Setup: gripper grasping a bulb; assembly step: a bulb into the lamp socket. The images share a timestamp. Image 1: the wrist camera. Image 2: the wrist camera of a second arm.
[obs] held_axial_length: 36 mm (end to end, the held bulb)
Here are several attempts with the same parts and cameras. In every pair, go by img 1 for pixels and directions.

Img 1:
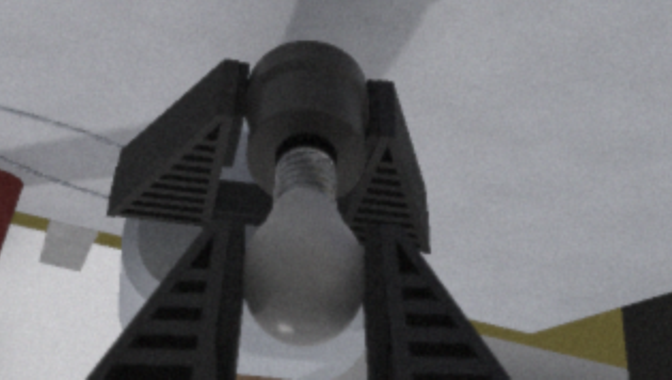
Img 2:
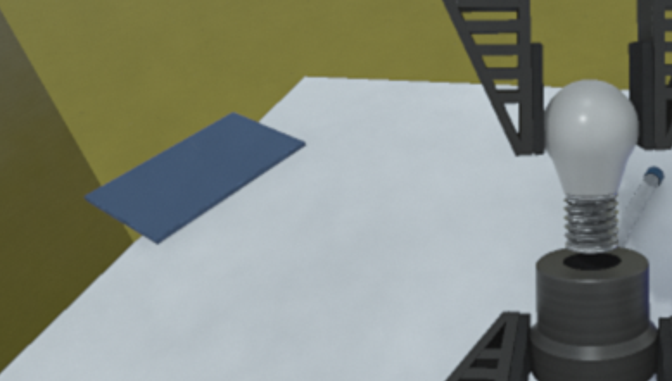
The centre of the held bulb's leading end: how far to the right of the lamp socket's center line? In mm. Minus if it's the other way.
0.0
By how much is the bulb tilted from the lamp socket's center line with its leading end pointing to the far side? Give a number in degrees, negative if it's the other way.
0
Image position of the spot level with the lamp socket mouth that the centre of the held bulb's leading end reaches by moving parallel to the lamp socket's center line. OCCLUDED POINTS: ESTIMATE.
(306, 158)
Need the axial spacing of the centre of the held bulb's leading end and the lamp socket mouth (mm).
3.3

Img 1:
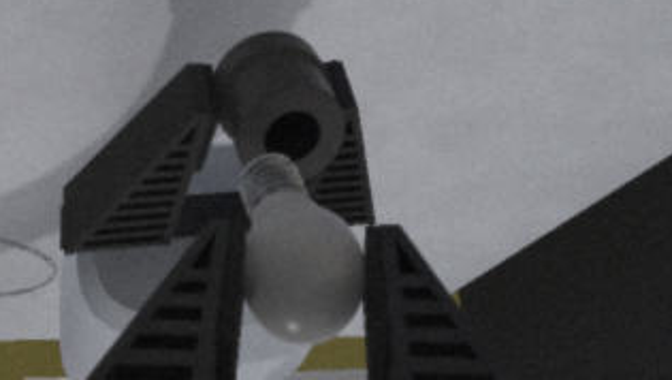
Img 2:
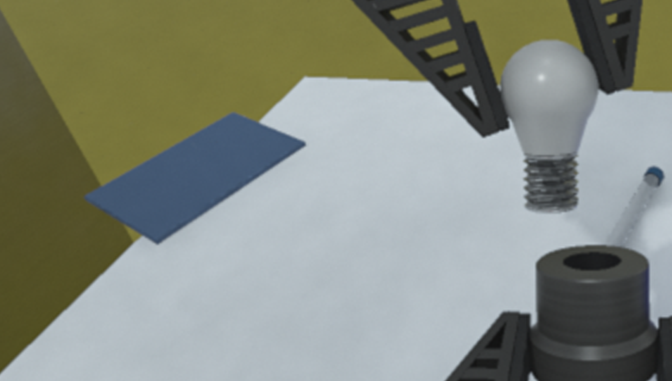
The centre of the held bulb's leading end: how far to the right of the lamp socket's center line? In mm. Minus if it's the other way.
-7.9
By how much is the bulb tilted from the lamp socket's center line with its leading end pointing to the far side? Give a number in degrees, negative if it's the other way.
0
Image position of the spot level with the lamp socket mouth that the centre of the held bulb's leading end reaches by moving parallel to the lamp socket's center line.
(253, 142)
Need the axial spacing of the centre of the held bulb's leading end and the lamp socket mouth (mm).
12.0

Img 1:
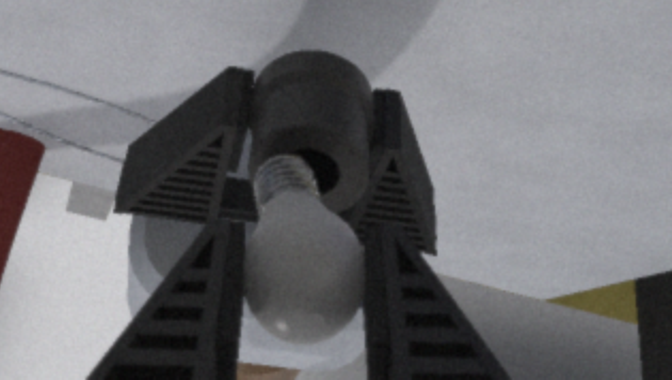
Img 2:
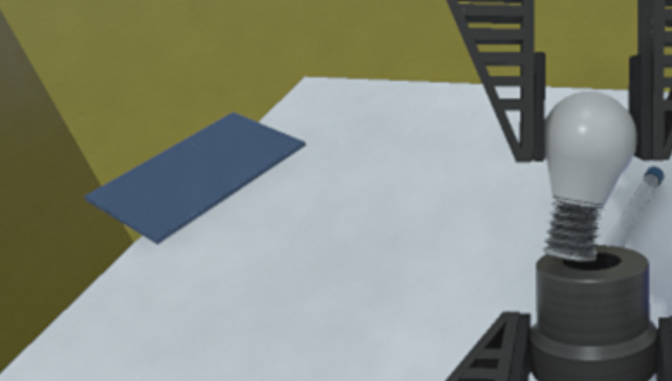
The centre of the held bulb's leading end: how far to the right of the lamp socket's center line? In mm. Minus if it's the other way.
-5.0
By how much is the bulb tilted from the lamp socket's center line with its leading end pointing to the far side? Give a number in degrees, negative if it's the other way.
9
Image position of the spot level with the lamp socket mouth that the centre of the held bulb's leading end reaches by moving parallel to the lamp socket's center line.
(283, 173)
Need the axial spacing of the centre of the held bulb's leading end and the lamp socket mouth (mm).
1.5

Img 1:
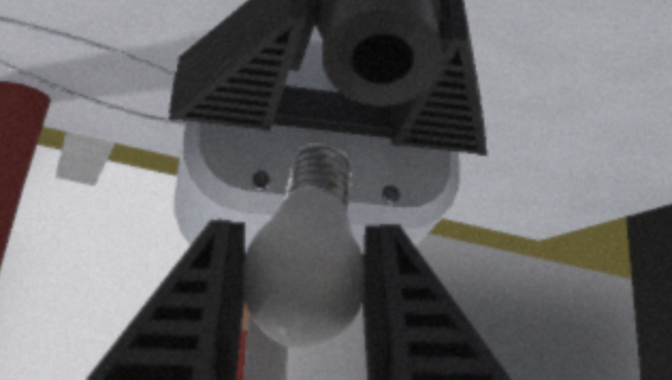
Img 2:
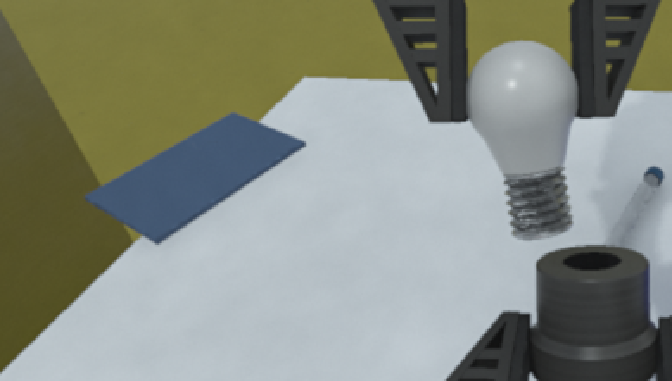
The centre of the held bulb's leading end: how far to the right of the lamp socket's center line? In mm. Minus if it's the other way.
-13.0
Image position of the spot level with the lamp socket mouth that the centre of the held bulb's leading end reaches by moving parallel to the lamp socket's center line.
(322, 121)
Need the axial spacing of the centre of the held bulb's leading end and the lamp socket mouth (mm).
11.7

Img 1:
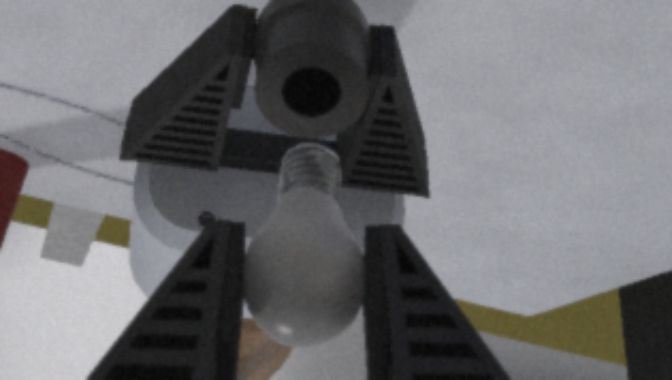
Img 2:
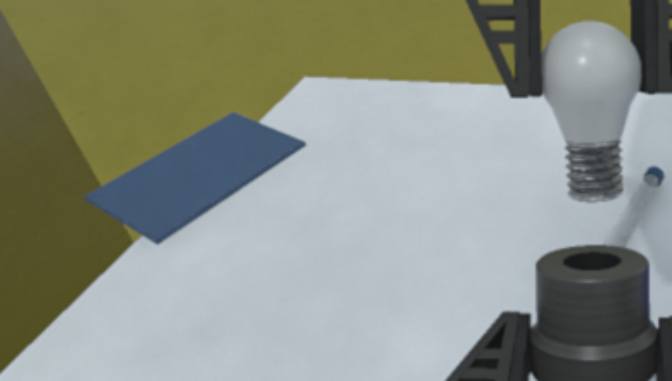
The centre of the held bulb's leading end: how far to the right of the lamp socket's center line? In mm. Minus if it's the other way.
0.1
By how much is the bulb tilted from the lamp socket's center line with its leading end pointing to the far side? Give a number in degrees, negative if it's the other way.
-4
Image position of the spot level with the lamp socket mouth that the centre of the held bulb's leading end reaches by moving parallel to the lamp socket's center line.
(311, 114)
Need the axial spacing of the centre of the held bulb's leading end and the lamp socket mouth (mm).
15.5
